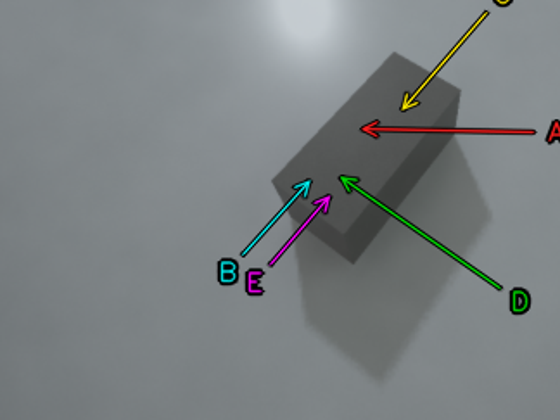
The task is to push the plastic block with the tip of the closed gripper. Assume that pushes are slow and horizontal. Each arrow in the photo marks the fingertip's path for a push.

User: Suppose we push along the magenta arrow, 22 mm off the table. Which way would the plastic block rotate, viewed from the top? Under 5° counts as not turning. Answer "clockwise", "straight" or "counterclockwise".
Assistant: straight
